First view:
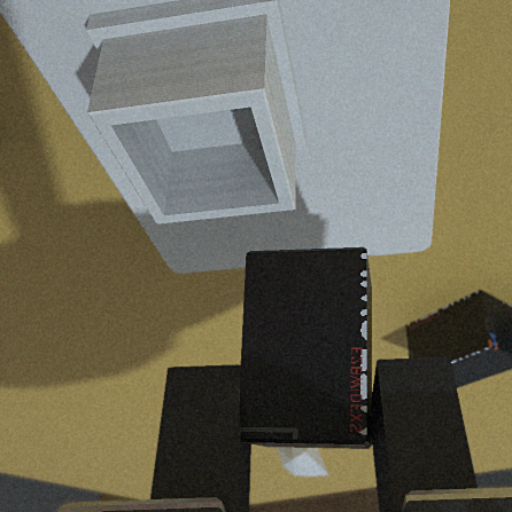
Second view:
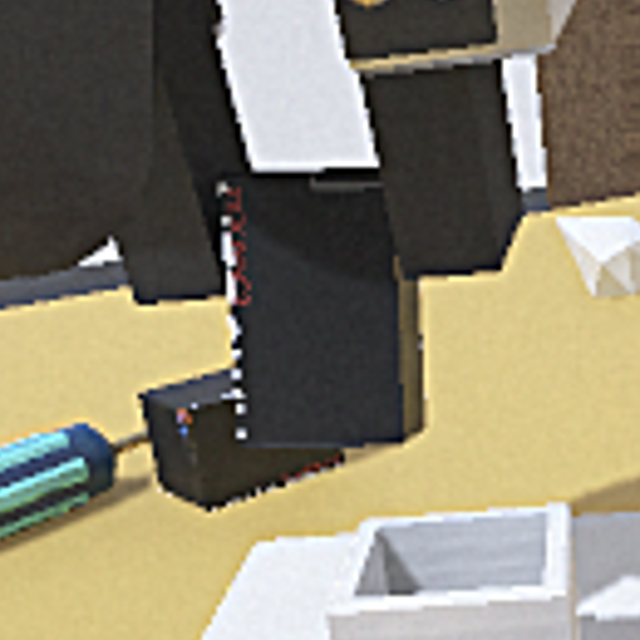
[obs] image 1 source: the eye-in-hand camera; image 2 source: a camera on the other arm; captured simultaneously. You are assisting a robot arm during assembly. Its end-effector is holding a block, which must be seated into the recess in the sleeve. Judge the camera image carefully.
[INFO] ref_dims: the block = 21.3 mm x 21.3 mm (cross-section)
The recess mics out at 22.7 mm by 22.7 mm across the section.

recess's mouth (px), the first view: [202, 167]
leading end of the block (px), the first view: [313, 268]
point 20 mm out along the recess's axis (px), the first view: [193, 264]
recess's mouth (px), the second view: [455, 553]
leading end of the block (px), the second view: [337, 439]
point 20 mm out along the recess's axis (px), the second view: [434, 396]
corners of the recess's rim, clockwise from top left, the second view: [377, 525], [548, 512], [544, 584], [351, 599]
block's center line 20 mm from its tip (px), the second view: [328, 286]
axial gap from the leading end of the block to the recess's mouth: 9.4 mm
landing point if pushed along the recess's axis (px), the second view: [348, 504]
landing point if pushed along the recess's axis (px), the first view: [313, 228]
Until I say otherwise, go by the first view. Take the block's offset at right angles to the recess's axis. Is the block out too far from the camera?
Yes
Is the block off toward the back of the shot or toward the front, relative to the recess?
Toward the back
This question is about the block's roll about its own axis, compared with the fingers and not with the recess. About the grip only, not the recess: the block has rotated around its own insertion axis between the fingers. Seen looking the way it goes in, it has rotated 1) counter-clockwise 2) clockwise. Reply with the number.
1
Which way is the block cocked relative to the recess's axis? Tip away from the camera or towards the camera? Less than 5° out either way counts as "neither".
towards
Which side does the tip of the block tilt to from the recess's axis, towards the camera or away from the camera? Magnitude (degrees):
14° towards
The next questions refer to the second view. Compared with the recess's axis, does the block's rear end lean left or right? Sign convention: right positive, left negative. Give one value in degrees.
6
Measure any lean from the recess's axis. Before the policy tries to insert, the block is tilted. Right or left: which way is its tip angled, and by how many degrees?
Left, 6 degrees
